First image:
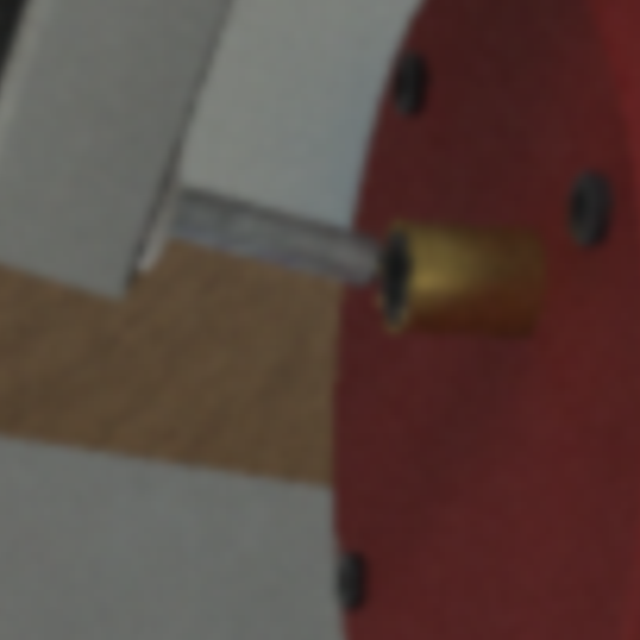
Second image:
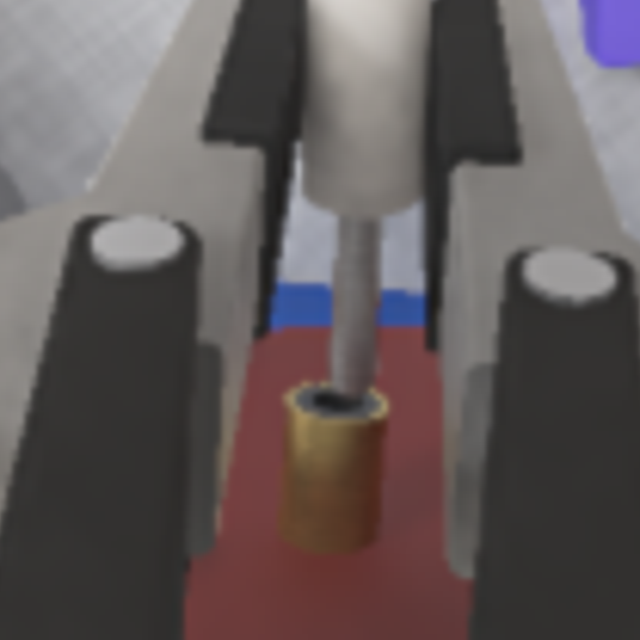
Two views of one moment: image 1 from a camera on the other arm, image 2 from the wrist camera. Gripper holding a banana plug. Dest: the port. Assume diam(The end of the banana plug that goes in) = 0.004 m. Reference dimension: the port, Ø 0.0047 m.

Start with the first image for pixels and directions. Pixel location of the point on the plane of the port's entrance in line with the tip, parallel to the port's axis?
[392, 264]

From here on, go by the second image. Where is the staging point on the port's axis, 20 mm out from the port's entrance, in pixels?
[354, 165]

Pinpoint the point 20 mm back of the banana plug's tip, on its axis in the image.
[361, 167]

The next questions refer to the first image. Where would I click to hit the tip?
[374, 263]

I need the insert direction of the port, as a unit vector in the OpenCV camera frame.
[0.95, 0.01, 0.32]

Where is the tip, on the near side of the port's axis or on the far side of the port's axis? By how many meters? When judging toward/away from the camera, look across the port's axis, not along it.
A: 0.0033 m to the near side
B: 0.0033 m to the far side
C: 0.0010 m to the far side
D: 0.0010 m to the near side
C

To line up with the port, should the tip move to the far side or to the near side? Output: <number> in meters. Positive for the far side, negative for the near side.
-0.0010

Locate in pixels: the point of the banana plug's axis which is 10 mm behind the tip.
[256, 231]

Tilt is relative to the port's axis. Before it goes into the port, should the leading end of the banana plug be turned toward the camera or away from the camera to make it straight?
toward

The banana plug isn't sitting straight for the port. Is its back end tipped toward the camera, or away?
Toward

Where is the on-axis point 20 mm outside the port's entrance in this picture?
[142, 263]

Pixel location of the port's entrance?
[395, 276]

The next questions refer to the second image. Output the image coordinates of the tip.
[352, 388]

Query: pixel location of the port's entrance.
[337, 401]

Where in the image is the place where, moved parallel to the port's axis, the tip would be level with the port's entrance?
[351, 406]

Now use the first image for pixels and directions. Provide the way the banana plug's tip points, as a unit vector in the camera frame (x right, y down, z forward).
[0.89, 0.19, 0.41]
